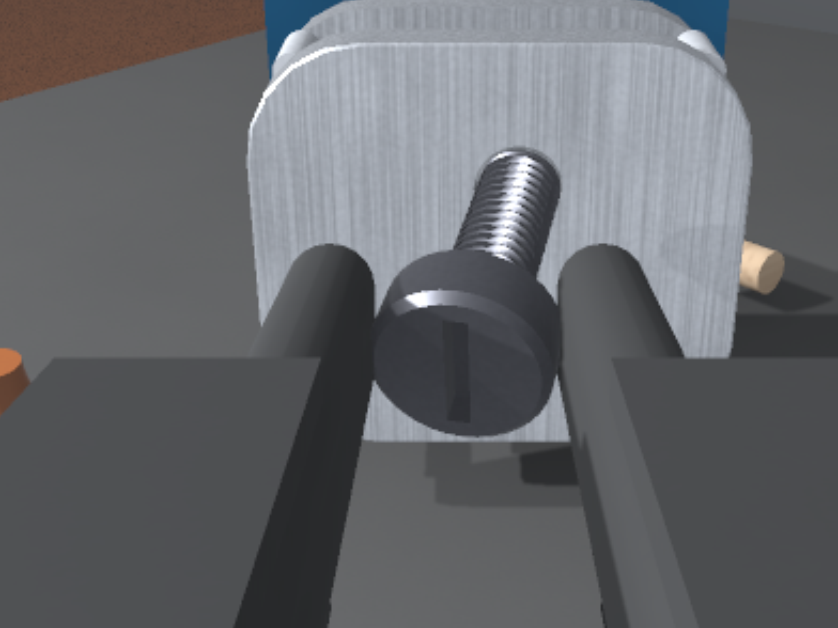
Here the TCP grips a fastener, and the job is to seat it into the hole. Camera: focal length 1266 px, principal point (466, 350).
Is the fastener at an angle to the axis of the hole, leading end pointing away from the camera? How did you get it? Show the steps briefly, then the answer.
Leading end at (521, 184)
30 mm back along its center line: (467, 341)
If it were straight, that would be at (533, 290)
The difference has a component of 50.3 px away from the camera
At about 9.01 px/mm, that's 50.3 / 9.01 = 5.6 mm
Its back end leans asin(5.6 / 30) = 11° that way, so its leading end points towards the camera
So: No

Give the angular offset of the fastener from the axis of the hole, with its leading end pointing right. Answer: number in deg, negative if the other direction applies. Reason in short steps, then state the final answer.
Leading end at (521, 184)
30 mm back along its center line: (467, 341)
If it were straight, that would be at (533, 290)
The difference has a component of 71.8 px left
At about 10.03 px/mm, that's 71.8 / 10.03 = 7.2 mm
Its back end leans asin(7.2 / 30) = 14° that way, so its leading end points right
So: 14

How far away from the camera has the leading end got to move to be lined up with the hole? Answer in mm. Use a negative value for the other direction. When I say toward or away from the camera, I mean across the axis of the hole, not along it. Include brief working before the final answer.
Leading end at (521, 184), hole at (518, 188)
Gap along the axis ≈ 9.8 mm
Pushed straight in, it lands at (518, 157)
Its miss has a component of 31.6 px towards the camera
Scale that way ≈ 7.49 px/mm
Offset = 31.6 / 7.49 = 4.2 mm
So: 4.2

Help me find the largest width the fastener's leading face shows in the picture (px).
80

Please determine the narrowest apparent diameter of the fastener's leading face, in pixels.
67

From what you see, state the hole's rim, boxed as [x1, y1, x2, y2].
[474, 146, 562, 229]

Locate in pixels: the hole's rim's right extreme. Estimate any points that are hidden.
(562, 183)

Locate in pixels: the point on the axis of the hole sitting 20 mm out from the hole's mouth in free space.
(524, 250)

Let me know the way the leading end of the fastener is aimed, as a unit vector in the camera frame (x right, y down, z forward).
[0.21, -0.63, 0.75]

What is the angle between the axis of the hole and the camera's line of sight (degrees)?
20
